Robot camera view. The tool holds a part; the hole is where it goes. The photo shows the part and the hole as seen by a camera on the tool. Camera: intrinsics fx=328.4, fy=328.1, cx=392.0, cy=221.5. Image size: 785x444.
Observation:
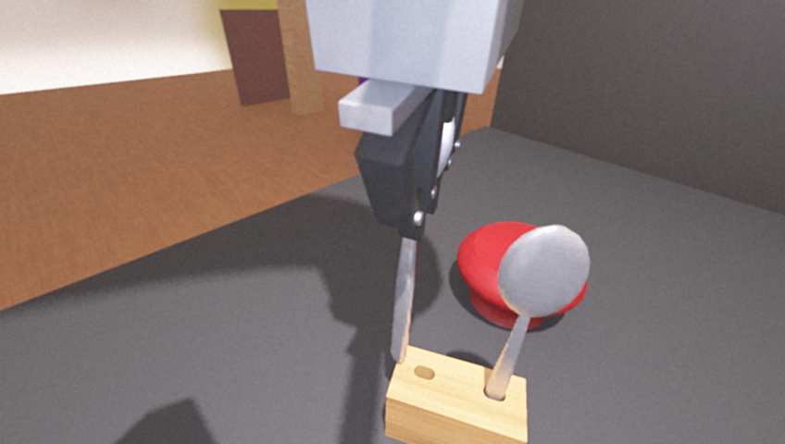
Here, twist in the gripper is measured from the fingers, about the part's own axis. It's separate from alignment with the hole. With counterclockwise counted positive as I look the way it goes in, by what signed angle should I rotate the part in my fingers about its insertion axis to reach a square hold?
12.4°

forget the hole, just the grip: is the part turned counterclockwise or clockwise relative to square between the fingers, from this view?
clockwise

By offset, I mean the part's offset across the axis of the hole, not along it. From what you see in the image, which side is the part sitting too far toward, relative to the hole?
The left

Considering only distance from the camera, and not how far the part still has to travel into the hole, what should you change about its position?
Move it closer to the camera

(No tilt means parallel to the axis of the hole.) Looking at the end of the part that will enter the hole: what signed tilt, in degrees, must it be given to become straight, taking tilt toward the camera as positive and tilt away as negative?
-11.4°

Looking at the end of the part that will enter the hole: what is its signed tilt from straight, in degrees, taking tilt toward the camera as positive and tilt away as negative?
11.4°

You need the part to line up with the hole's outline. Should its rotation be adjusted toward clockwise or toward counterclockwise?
It should be adjusted toward counterclockwise.
